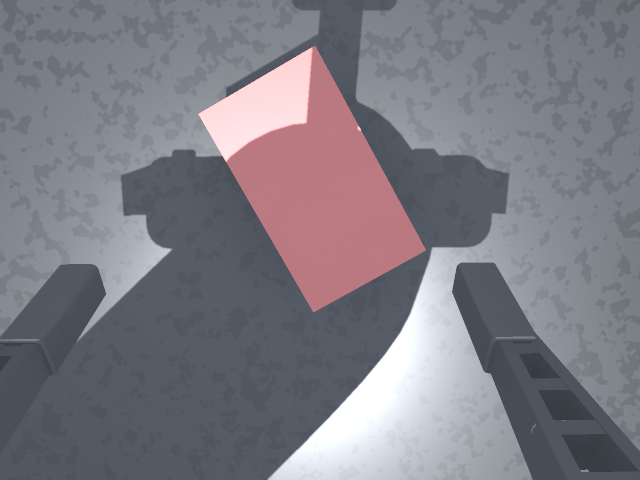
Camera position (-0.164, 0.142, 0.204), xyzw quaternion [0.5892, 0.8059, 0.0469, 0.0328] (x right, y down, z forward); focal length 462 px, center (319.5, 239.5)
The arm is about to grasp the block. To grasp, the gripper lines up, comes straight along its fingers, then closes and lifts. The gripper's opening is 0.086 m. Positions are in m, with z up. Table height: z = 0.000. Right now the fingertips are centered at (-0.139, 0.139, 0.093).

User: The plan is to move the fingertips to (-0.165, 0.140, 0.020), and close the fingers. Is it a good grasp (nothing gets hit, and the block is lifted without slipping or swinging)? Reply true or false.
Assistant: true

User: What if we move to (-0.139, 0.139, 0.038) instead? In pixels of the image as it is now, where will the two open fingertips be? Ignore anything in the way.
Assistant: (173, 249) and (409, 248)

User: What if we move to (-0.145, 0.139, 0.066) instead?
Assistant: (149, 243) and (434, 241)
